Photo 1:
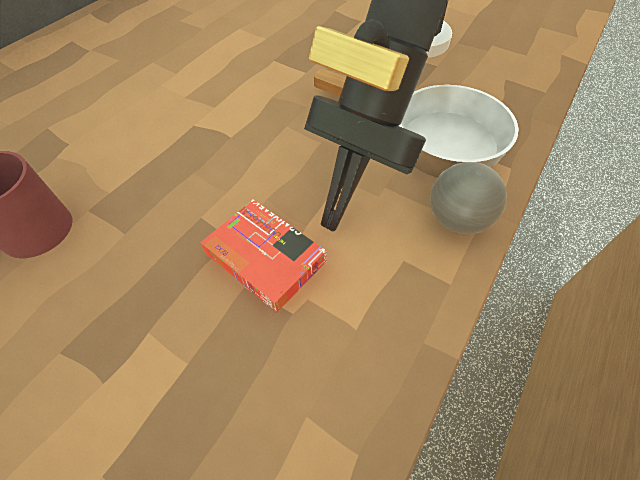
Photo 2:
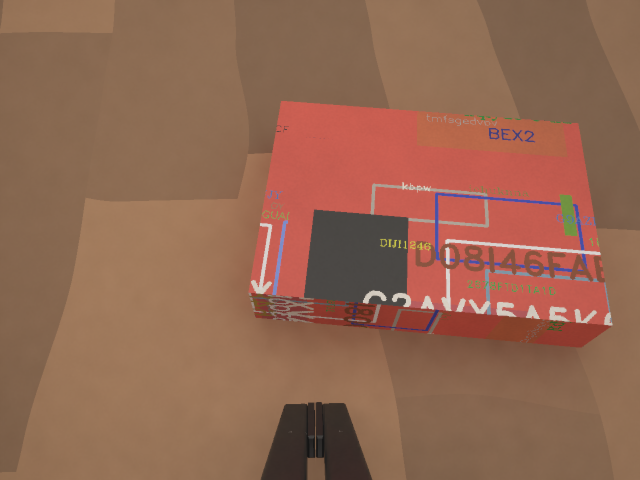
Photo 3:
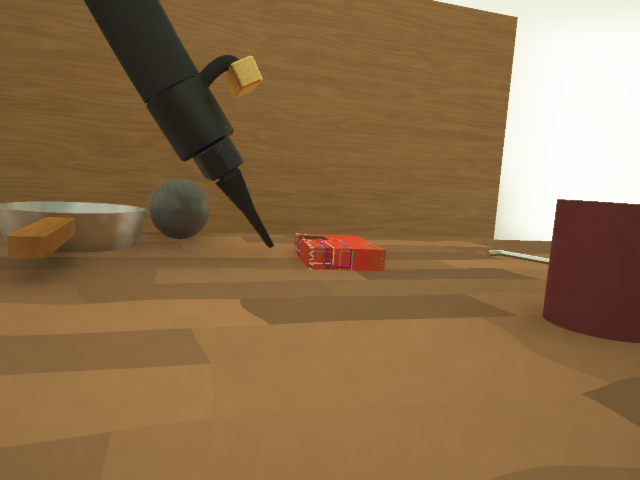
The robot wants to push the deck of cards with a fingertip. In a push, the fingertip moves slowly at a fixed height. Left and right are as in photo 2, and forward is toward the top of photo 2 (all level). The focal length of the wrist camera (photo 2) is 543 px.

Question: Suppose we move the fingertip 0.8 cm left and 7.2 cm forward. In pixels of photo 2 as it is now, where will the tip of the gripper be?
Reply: [291, 184]

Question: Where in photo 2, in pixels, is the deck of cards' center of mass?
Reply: [422, 217]

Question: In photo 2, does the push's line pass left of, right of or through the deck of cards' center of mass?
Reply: Left of it

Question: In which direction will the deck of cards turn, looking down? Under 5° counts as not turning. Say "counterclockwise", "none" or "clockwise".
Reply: clockwise

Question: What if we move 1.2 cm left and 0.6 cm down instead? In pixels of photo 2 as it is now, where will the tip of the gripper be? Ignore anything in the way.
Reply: [272, 415]

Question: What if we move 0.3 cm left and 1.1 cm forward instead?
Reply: [303, 370]
